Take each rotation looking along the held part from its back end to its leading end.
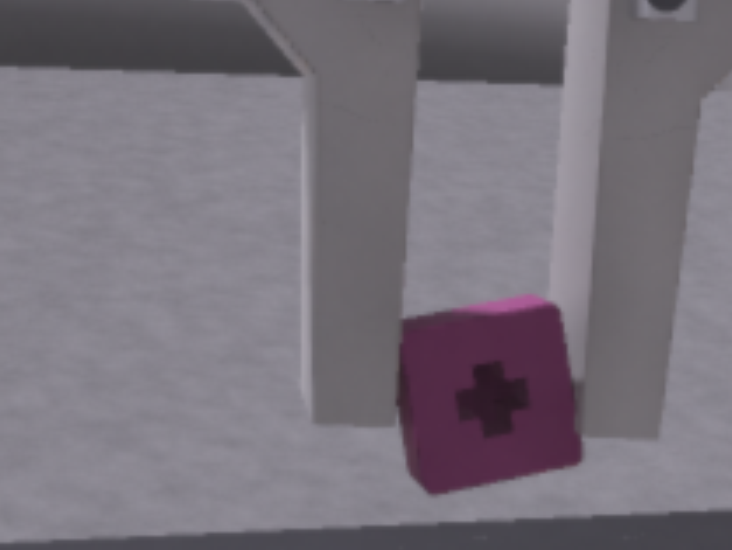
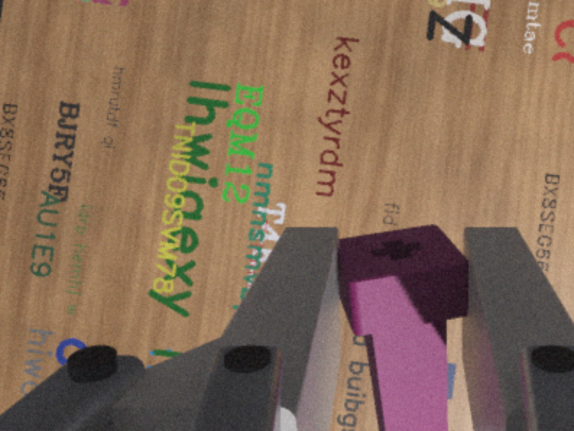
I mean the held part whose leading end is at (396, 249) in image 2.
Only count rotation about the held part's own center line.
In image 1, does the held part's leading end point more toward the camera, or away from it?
toward
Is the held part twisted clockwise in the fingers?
yes
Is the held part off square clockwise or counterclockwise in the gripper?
clockwise
